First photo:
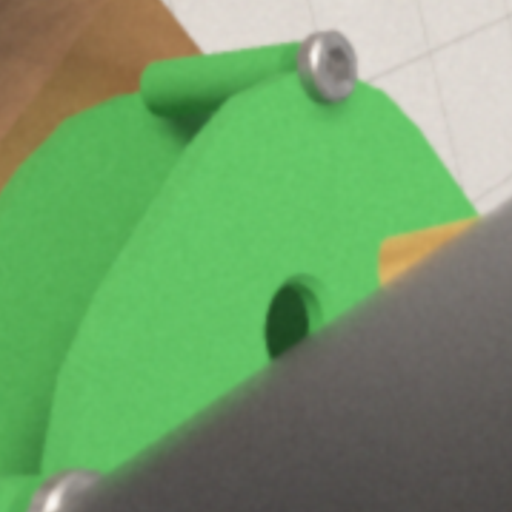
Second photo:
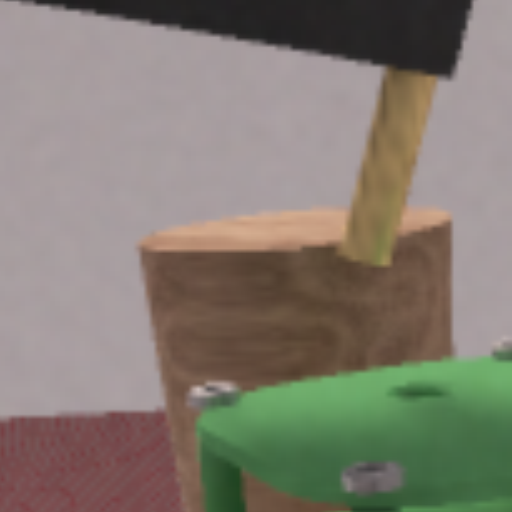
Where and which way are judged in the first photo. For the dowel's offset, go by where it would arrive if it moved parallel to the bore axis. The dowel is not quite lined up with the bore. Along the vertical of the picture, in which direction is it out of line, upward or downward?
Upward
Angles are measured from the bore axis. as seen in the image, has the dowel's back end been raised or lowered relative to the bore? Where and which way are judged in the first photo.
it's been raised.
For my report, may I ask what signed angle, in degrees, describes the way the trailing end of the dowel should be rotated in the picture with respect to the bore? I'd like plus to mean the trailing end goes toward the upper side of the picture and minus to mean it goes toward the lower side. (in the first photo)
-10°
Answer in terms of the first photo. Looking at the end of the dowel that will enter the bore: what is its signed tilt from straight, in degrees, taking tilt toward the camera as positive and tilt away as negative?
16°
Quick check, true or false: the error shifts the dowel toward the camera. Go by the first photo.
True
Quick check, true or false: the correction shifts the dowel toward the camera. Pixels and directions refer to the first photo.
False
